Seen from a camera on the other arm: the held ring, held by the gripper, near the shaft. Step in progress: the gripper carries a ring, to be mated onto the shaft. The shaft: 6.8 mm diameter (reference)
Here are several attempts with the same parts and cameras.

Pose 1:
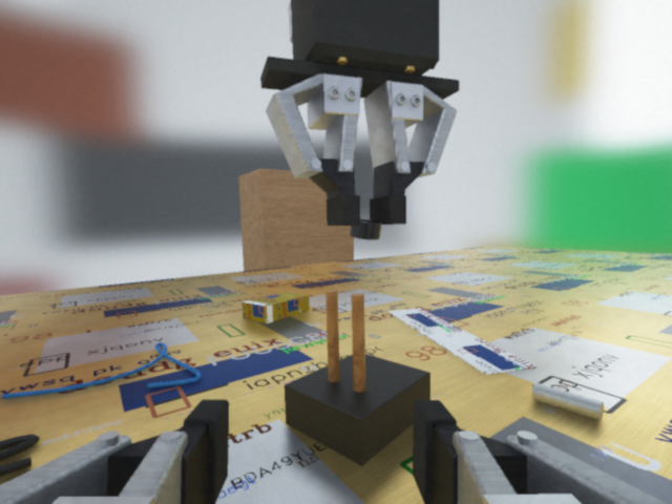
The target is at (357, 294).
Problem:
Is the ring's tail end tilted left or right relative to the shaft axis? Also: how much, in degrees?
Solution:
7.8 degrees right
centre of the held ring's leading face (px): (364, 237)
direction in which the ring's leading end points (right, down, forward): [-0.10, 0.97, 0.22]

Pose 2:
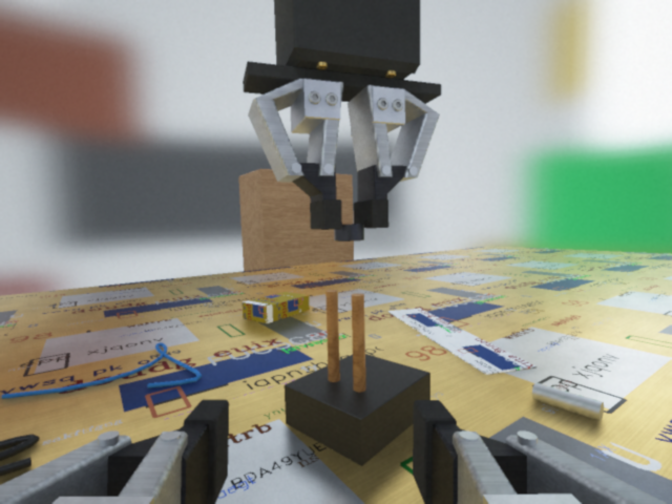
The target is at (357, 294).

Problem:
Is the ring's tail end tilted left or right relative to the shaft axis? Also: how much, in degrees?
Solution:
0.0 degrees
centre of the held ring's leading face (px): (349, 240)
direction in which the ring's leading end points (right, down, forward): [0.03, 1.00, 0.09]

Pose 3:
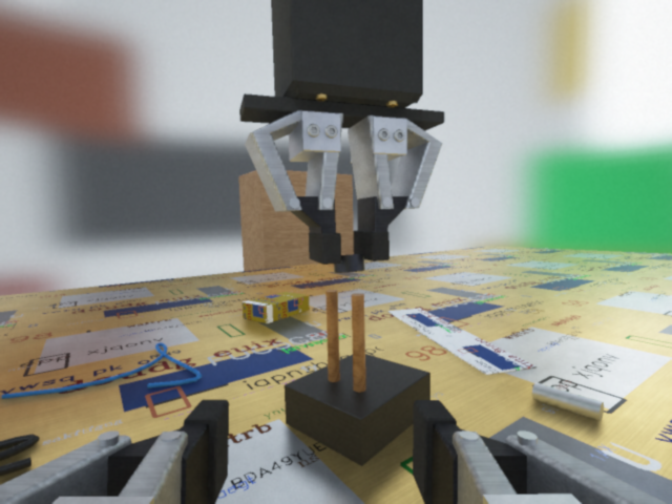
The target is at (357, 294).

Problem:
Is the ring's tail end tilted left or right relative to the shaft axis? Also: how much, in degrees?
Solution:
2.9 degrees left
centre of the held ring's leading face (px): (349, 271)
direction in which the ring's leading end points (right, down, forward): [0.07, 1.00, -0.03]

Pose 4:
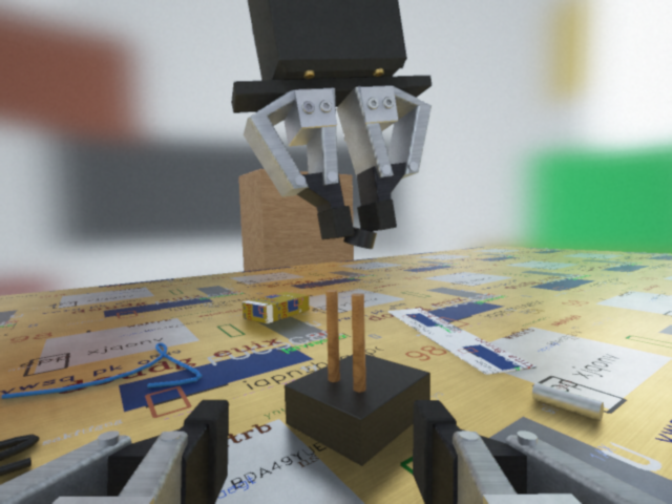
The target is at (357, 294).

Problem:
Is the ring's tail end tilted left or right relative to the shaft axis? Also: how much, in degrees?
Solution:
15.4 degrees right
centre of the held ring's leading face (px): (358, 245)
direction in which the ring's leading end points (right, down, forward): [-0.24, 0.96, 0.12]

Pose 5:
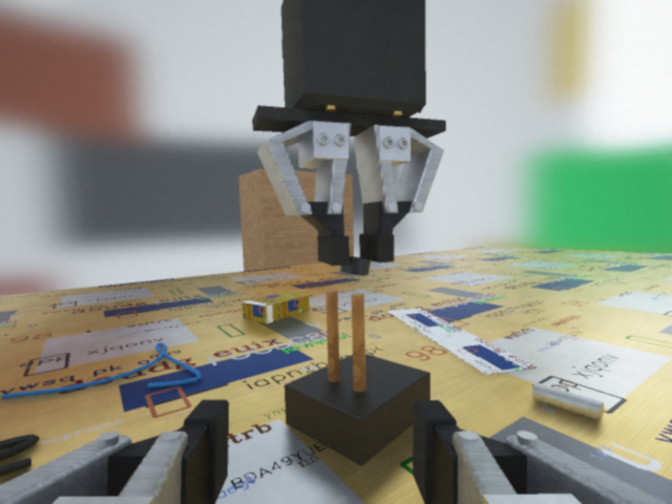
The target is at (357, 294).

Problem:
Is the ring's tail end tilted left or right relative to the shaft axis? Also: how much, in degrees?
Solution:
9.5 degrees right
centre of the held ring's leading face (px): (354, 273)
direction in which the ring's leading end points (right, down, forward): [-0.14, 0.99, 0.04]

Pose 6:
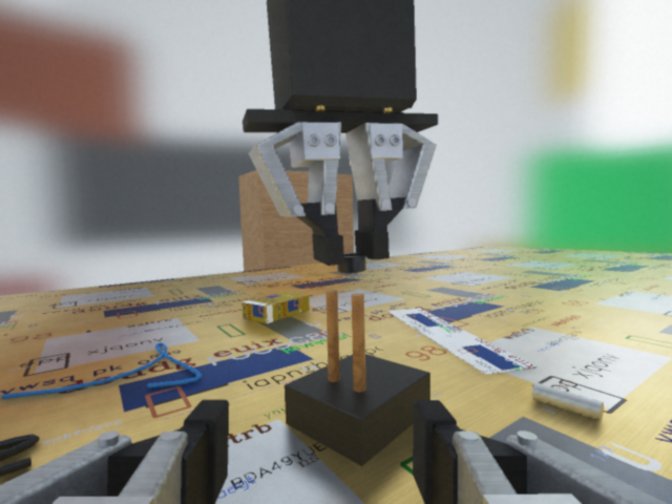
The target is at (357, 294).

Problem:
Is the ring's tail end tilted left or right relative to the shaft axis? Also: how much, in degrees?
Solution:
1.8 degrees left
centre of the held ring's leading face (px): (351, 270)
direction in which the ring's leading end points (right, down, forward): [0.06, 0.99, 0.14]

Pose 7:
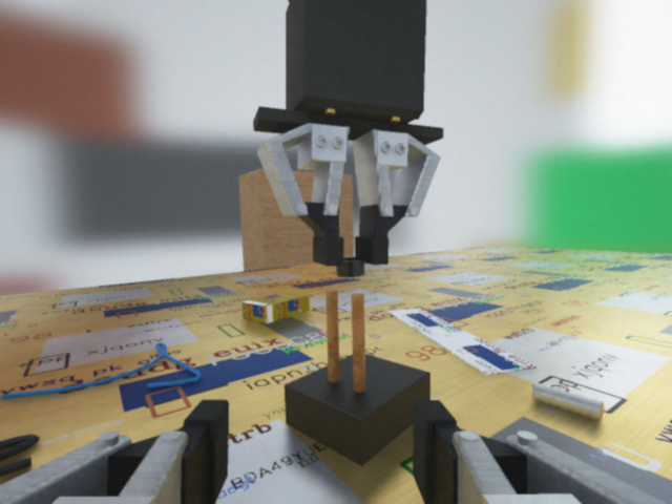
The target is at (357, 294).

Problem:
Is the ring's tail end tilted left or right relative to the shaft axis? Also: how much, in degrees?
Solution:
1.3 degrees left
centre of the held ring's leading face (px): (350, 274)
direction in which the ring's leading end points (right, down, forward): [0.05, 0.99, 0.13]

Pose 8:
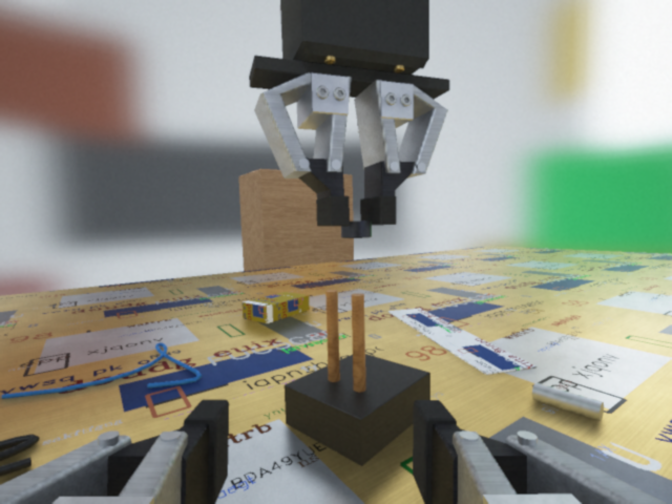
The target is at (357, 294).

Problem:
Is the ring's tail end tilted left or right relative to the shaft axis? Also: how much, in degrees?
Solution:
0.0 degrees
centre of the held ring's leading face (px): (356, 237)
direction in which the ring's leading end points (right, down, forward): [0.03, 1.00, 0.09]
